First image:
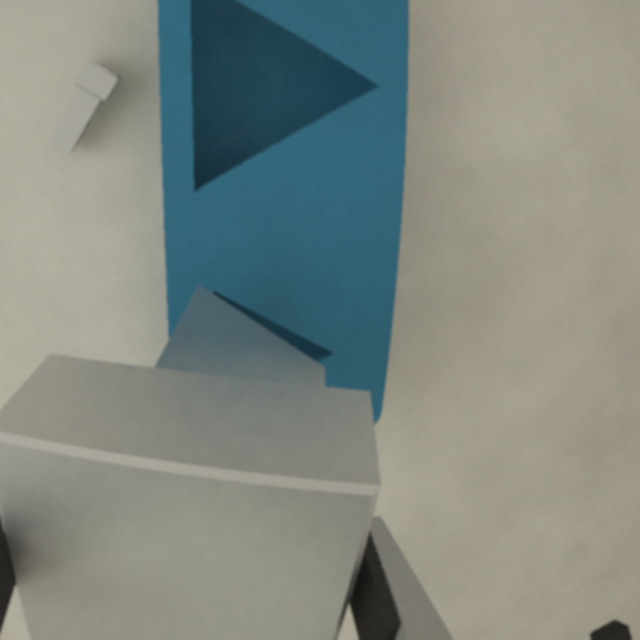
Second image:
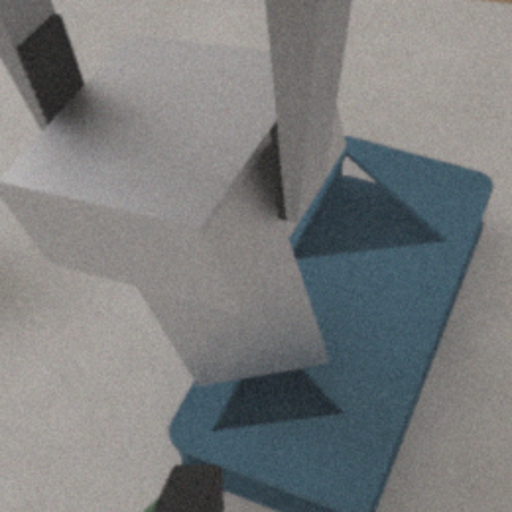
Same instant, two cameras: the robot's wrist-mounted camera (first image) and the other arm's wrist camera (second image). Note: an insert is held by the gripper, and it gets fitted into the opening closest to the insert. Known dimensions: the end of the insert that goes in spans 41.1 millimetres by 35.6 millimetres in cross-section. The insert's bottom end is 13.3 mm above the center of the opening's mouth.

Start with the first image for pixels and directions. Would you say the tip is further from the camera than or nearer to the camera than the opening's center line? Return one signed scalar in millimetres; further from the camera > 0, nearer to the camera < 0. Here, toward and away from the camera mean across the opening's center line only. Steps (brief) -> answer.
The first image: tip at (239, 356), opening at (254, 355)
The second image: tip at (263, 345), opening at (274, 388)
Let g be the gap along the axis, d the offset away from the first image's camera, and s the offset to the right in the first image
s ≈ -4.4 mm
In the first image it looks -0.6 mm out along the axis: 0.45 g + 0.89 d + 0.02 s = -0.6
In the second image it looks 13.8 mm out along the axis: 0.49 g - 0.81 d - 0.32 s = 13.8
Solving: g = 13.3 mm, d = -7.3 mm
Answer: -7.3
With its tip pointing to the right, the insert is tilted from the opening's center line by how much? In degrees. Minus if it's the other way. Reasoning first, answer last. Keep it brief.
Tip at (239, 356)
50 mm back along its center line: (208, 465)
If it were straight, that would be at (254, 464)
The difference has a component of 45.9 px to the left
At about 4.91 px/mm, that's 45.9 / 4.91 = 9.3 mm
Its back end leans asin(9.3 / 50) = 11° that way, so its tip points to the right
Answer: 11
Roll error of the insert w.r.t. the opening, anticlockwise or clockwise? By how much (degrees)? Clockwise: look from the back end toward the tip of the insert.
Clockwise, 3 deg
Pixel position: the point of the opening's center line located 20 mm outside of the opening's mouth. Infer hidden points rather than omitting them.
(261, 388)
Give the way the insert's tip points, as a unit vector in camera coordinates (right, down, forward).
[0.18, -0.34, 0.92]
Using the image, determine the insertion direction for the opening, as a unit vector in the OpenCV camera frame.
[-0.01, -0.34, 0.94]
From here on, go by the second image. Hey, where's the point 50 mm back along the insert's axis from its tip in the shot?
(213, 234)
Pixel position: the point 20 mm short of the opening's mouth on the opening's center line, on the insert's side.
(269, 356)
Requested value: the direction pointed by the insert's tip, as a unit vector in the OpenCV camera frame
[0.18, 0.56, 0.81]
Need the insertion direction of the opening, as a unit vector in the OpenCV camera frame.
[0.00, 0.52, 0.85]
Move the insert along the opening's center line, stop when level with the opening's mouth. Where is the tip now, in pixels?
(266, 367)
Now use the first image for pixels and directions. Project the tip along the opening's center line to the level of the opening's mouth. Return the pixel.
(236, 336)
